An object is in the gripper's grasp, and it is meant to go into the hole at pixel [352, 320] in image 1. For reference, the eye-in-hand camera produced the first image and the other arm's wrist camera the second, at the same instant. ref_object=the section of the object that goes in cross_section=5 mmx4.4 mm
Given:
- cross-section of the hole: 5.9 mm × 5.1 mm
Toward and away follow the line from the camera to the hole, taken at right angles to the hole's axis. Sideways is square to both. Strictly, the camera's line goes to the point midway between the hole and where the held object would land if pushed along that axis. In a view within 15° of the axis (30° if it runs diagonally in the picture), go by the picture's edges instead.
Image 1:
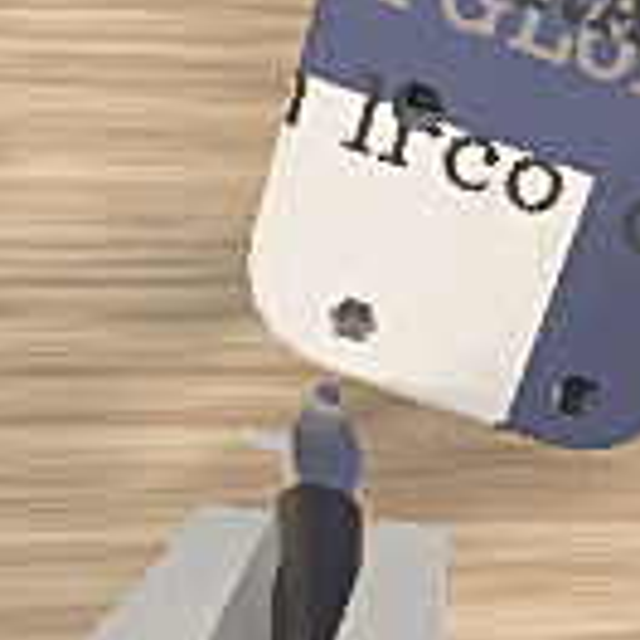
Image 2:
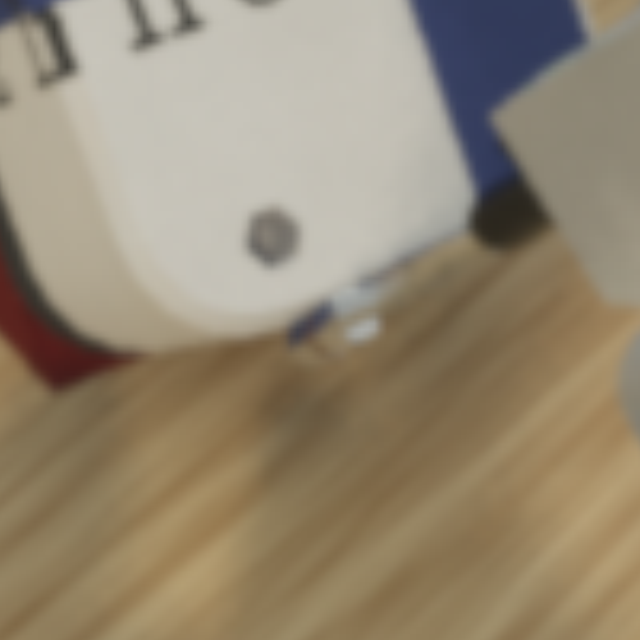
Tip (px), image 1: (323, 394)
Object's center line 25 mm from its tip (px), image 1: (321, 469)
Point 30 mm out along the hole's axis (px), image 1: (303, 441)
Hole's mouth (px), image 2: (274, 237)
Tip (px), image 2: (307, 343)
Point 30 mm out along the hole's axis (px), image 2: (422, 200)
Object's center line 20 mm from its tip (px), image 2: (412, 277)
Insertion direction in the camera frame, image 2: [-0.38, -0.07, 0.92]
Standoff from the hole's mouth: 0.7 mm
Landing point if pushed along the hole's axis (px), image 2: (304, 344)
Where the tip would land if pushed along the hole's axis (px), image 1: (324, 391)
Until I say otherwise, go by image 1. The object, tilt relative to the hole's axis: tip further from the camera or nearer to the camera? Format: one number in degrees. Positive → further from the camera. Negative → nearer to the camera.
+11
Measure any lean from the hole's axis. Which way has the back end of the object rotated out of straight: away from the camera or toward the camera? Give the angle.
Toward the camera, 11°
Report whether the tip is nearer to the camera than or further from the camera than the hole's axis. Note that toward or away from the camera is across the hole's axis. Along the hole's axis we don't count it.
Further
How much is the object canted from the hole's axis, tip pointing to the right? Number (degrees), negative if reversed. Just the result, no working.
-6
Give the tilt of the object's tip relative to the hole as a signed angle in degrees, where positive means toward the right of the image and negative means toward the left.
-6°
